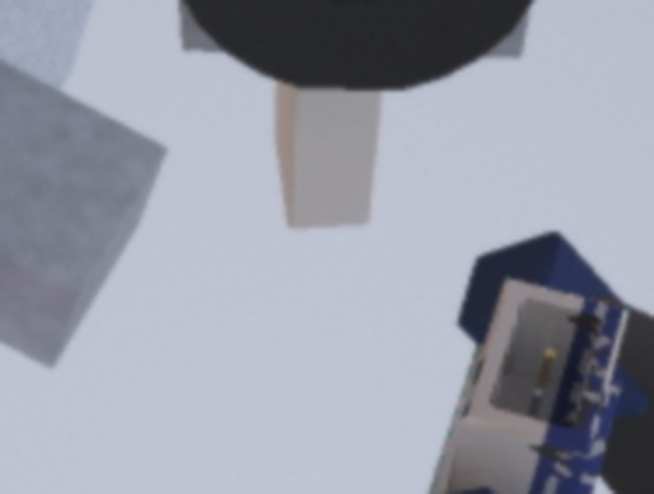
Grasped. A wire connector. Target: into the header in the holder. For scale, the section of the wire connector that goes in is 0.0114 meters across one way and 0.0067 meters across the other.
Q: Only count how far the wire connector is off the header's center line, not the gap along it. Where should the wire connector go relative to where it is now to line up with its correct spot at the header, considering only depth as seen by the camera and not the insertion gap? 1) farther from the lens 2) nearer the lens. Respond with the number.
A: 2

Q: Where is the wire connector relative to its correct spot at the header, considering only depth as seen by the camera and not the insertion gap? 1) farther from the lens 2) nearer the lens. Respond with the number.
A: 1

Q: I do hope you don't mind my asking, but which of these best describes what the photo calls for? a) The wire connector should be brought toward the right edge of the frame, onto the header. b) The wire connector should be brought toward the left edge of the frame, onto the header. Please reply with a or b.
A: a

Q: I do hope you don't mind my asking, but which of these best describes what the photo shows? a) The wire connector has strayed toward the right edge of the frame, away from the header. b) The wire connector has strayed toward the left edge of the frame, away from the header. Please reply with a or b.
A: b

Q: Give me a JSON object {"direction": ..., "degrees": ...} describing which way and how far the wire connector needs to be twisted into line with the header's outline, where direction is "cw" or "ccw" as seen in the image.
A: {"direction": "cw", "degrees": 24}

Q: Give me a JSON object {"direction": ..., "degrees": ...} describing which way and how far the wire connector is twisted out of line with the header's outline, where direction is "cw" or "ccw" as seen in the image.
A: {"direction": "ccw", "degrees": 24}
